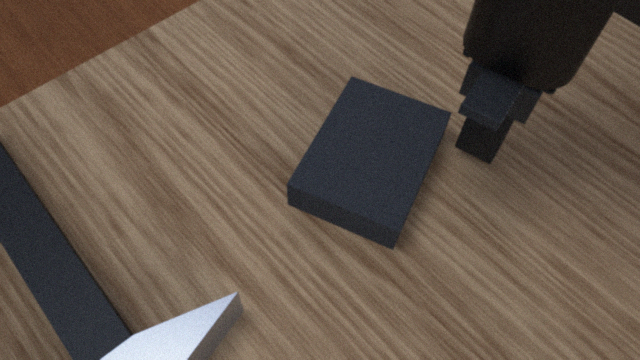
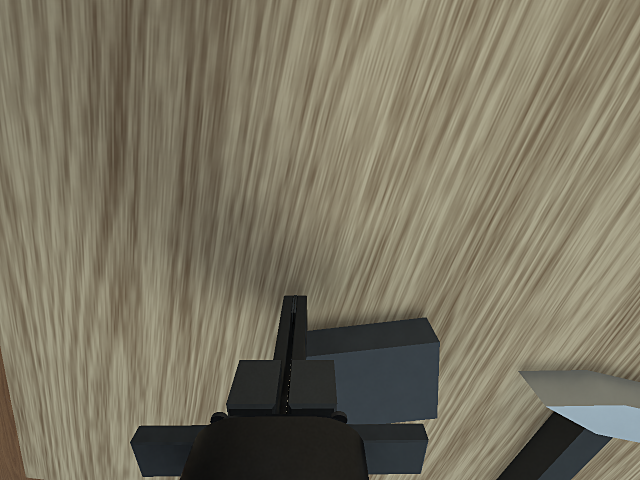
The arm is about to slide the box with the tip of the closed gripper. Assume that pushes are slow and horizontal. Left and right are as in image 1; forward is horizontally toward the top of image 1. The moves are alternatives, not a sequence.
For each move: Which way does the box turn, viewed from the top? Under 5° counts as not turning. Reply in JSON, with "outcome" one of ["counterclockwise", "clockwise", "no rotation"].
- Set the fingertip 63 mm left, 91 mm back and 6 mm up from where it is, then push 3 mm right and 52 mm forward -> {"outcome": "no rotation"}
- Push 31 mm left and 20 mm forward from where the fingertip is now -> {"outcome": "counterclockwise"}
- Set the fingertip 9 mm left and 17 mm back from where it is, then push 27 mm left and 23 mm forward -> {"outcome": "counterclockwise"}
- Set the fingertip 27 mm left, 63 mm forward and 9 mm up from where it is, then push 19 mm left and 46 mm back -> {"outcome": "no rotation"}
